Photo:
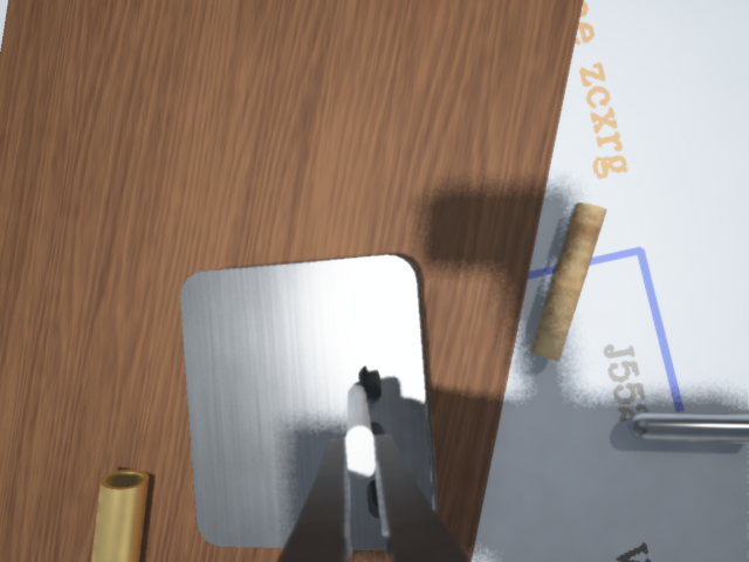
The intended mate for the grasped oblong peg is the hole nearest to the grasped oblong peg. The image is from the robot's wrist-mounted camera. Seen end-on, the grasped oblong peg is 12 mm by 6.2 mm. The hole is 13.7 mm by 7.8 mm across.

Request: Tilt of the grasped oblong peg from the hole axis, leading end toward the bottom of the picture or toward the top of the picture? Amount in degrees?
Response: down, 2°
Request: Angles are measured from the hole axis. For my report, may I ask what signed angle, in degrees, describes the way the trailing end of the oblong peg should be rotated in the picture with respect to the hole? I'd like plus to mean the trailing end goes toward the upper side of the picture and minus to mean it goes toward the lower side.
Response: -2°
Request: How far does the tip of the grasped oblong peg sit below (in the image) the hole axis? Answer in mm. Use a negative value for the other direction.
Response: +5.2
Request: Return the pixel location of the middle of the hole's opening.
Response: (369, 384)
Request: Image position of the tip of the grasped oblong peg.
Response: (357, 402)
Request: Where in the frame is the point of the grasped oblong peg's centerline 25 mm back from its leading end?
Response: (358, 422)
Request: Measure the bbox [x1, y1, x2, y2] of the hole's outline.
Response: [358, 364, 381, 403]
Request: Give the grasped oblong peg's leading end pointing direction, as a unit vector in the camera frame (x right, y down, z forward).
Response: [-0.05, 0.03, 1.00]
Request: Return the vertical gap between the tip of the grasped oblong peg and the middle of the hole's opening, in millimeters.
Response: 5.7 mm
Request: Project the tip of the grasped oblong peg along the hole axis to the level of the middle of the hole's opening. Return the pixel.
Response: (360, 398)
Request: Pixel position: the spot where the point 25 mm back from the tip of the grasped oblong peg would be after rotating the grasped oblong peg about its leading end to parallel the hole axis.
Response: (339, 425)
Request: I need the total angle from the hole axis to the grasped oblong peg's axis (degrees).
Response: 13°
